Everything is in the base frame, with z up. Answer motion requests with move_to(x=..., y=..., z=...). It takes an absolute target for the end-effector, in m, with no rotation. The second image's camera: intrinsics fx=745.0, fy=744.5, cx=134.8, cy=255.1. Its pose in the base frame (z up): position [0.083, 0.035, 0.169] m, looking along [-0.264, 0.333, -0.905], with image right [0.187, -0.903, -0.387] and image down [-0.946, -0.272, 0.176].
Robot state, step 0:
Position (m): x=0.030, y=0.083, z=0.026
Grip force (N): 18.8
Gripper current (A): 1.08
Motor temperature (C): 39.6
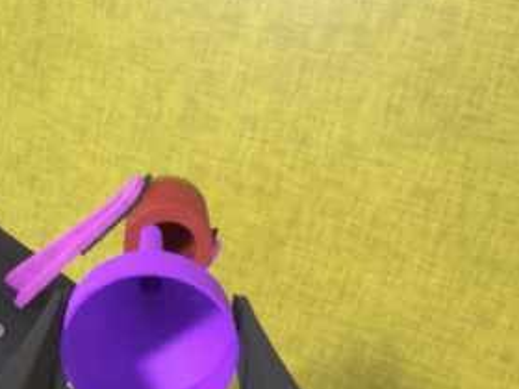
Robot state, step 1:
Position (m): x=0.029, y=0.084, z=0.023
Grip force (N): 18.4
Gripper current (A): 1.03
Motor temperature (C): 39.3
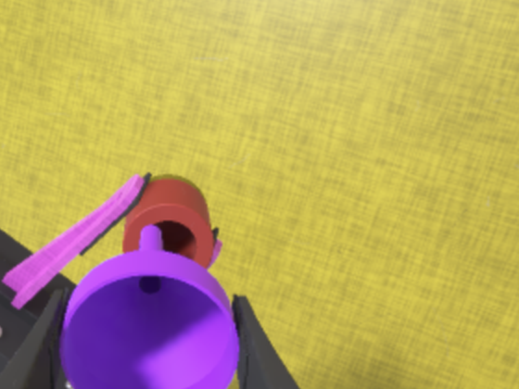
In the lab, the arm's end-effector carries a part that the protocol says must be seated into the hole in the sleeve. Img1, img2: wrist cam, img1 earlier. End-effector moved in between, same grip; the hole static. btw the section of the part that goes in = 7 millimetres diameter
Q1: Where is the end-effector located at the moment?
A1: x=0.029, y=0.084, z=0.023
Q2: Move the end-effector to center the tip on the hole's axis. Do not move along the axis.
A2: move_to(x=0.024, y=0.079, z=0.020)
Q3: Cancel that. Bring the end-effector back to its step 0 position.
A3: move_to(x=0.030, y=0.083, z=0.026)
